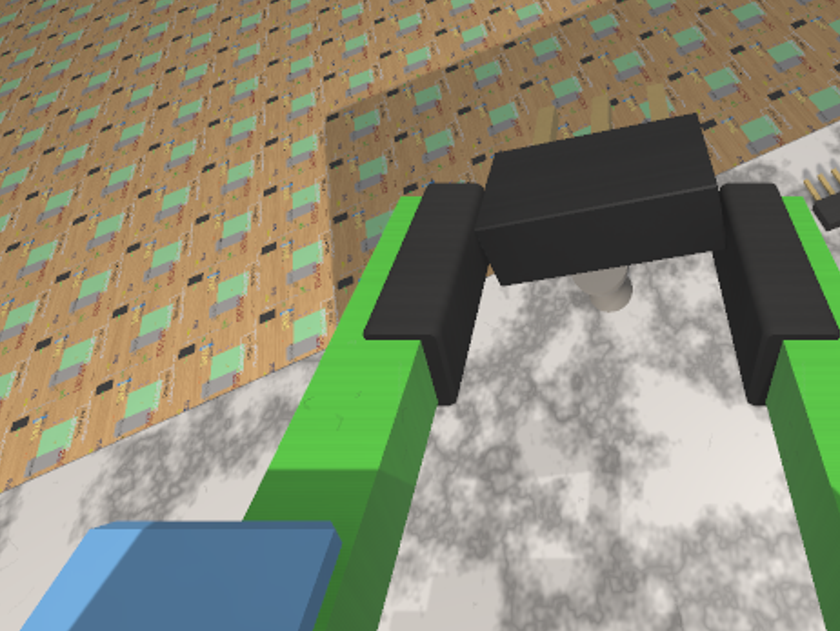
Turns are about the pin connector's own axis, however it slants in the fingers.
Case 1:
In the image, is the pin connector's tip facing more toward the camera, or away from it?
away
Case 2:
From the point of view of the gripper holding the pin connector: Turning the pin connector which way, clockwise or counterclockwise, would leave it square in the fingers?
clockwise
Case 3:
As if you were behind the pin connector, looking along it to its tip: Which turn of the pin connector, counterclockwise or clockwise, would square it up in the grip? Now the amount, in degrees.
clockwise, 13 degrees
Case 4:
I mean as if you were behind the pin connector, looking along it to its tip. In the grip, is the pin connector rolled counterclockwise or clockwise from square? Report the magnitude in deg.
counterclockwise, 13 degrees
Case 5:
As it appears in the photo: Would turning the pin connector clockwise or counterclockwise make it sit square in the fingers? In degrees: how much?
clockwise, 13 degrees
